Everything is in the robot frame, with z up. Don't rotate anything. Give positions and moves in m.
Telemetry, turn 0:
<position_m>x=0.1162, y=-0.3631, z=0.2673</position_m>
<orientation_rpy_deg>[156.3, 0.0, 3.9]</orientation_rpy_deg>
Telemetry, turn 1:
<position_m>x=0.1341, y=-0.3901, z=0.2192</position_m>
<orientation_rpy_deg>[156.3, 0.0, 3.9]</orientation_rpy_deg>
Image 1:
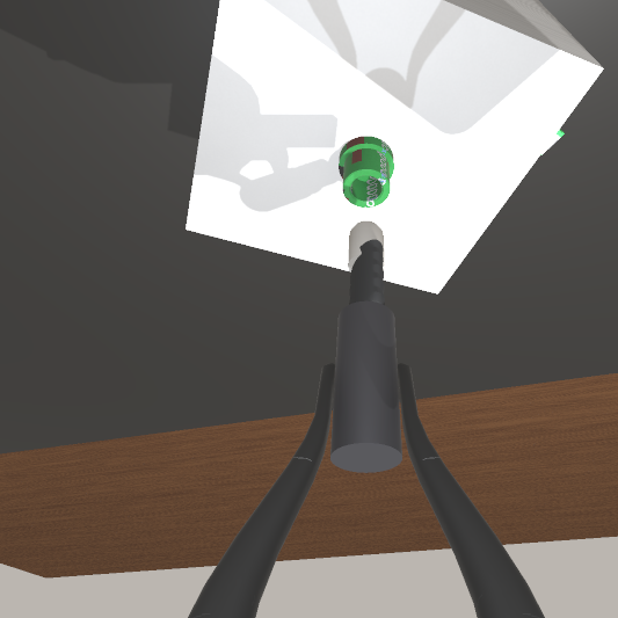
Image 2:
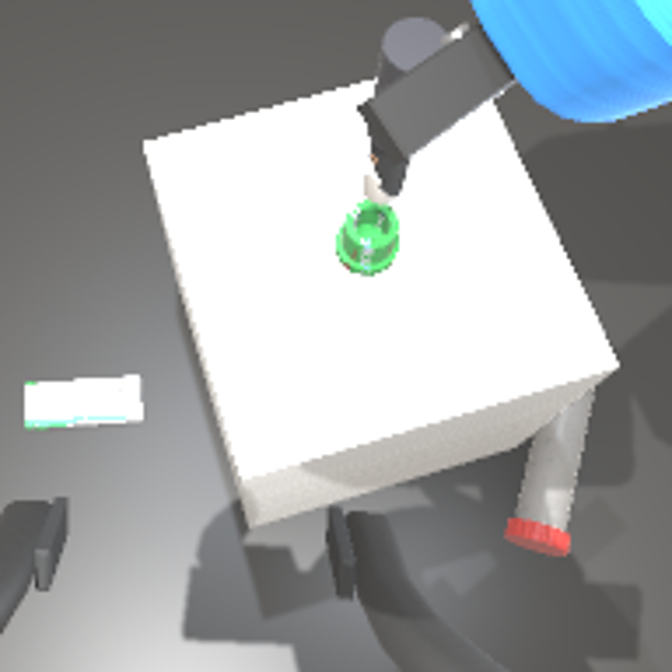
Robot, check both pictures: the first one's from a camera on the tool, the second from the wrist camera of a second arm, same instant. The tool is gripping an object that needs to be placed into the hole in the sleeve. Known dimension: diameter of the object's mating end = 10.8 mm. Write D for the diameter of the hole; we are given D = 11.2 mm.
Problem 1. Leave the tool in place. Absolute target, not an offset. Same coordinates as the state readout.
x=0.1341, y=-0.3901, z=0.2192

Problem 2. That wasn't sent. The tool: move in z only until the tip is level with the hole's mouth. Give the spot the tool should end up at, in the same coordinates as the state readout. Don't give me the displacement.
x=0.1341, y=-0.3901, z=0.1974

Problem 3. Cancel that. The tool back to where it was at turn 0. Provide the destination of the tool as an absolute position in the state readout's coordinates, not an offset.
x=0.1162, y=-0.3631, z=0.2673
